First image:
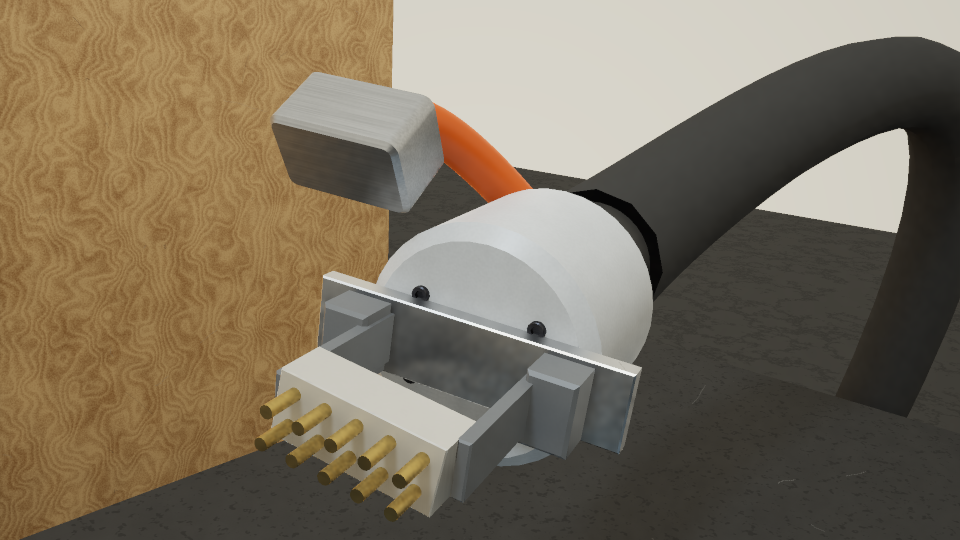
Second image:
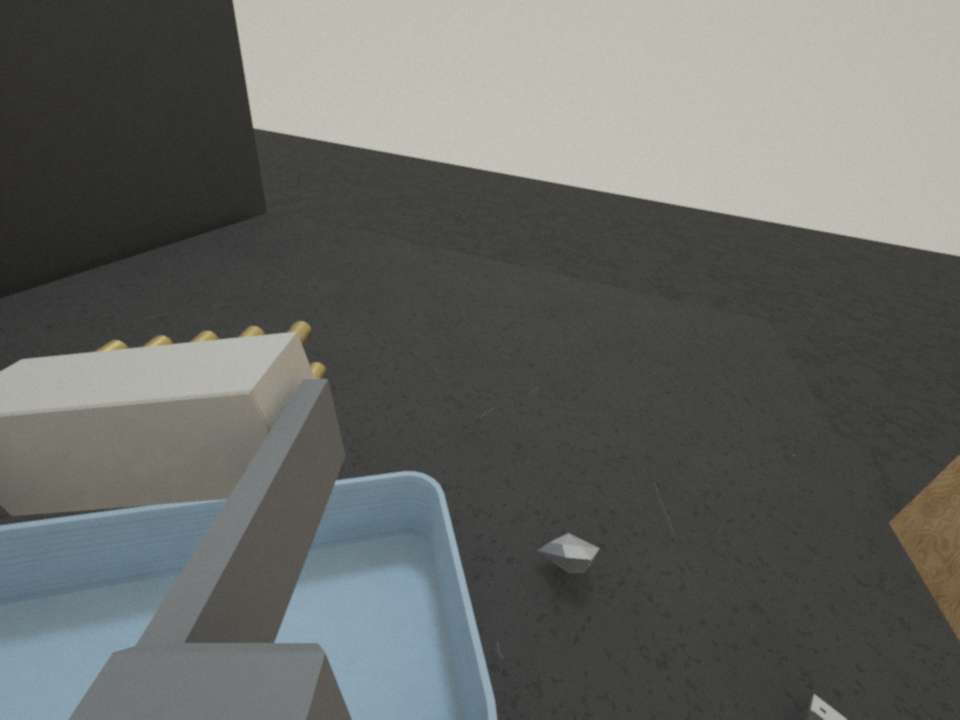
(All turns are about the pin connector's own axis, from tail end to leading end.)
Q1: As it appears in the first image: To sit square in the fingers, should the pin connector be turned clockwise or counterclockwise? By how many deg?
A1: 6° counterclockwise
